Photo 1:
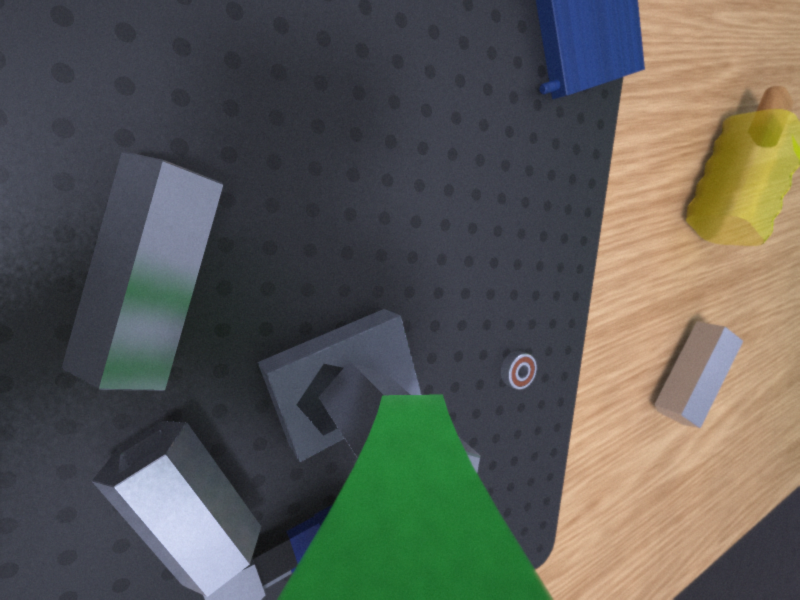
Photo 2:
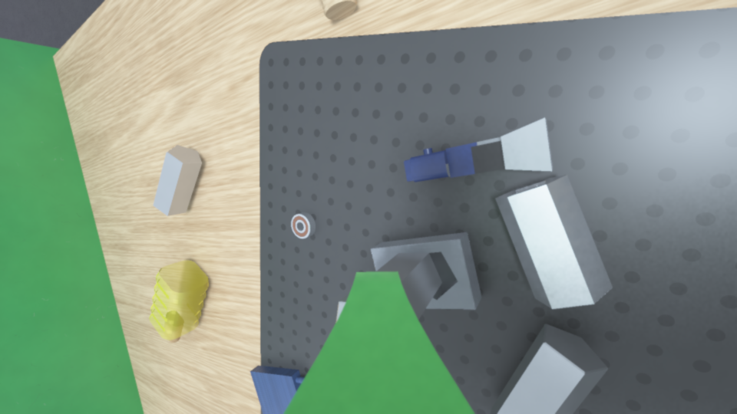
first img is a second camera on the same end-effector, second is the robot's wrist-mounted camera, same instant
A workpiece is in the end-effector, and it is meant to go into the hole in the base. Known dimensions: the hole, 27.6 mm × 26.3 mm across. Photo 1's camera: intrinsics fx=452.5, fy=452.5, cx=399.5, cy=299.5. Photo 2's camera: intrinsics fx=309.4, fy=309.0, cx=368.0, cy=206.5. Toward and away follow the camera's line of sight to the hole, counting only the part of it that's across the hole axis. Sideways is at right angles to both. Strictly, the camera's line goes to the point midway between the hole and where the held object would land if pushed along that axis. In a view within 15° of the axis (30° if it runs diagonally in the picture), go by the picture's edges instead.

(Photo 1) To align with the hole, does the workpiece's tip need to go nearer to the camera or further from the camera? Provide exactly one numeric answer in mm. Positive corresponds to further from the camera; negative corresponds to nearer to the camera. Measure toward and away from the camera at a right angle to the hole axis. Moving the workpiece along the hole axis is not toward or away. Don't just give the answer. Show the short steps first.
Photo 1: leading end at (355, 396), hole at (335, 398)
Photo 2: leading end at (416, 273), hole at (430, 274)
Let g be the gap along the axis, d the offset away from photo 1's camera, and s the offset downward in photo 1
s ≈ -5.6 mm
In photo 1 it looks 5.0 mm out along the axis: 0.5 g + 0.87 d + 0.03 s = 5.0
In photo 2 it looks 5.0 mm out along the axis: 0.5 g - 0.18 d - 0.85 s = 5.0
Solving: g = 2.2 mm, d = 4.7 mm
Final answer: -4.7
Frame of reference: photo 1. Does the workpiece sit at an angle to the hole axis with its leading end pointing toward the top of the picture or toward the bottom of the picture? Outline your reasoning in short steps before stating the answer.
Leading end at (355, 396)
10 mm back along its center line: (365, 406)
If it were straight, that would be at (367, 405)
The difference has a component of 2.2 px toward the bottom of the picture
At about 2.92 px/mm, that's 2.2 / 2.92 = 0.8 mm
Its rear end leans asin(0.8 / 10) = 5° that way, so its leading end points toward the top of the picture
Final answer: Up
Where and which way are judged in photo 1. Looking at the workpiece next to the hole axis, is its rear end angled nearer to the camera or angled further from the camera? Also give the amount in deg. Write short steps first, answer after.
Leading end at (355, 396)
10 mm back along its center line: (365, 406)
If it were straight, that would be at (367, 405)
The difference has a component of 0.9 px nearer to the camera
At about 2.39 px/mm, that's 0.9 / 2.39 = 0.4 mm
Its rear end leans asin(0.4 / 10) = 2° that way, so its leading end points further from the camera
Final answer: 2° nearer
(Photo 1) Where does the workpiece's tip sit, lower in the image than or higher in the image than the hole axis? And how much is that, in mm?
5.6 mm higher
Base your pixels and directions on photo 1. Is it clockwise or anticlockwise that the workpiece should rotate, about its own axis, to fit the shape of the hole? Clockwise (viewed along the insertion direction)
Anticlockwise
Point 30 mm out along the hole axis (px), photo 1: (369, 431)
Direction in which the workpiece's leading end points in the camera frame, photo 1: [-0.41, -0.19, 0.89]
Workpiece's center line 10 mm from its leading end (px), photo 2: (410, 280)
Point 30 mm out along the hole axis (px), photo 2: (407, 298)
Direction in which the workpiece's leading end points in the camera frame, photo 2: [0.45, -0.16, 0.88]
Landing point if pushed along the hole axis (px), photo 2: (418, 271)
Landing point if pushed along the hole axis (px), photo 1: (353, 394)
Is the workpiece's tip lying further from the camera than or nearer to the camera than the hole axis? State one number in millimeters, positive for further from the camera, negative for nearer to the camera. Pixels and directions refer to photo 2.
4.7
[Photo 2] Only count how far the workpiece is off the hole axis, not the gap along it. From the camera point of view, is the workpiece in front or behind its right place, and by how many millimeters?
Behind, 4.7 mm
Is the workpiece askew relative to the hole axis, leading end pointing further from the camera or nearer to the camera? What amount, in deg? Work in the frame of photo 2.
4° further
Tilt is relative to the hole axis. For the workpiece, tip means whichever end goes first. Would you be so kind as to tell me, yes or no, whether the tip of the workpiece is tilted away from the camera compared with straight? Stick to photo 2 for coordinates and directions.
Yes
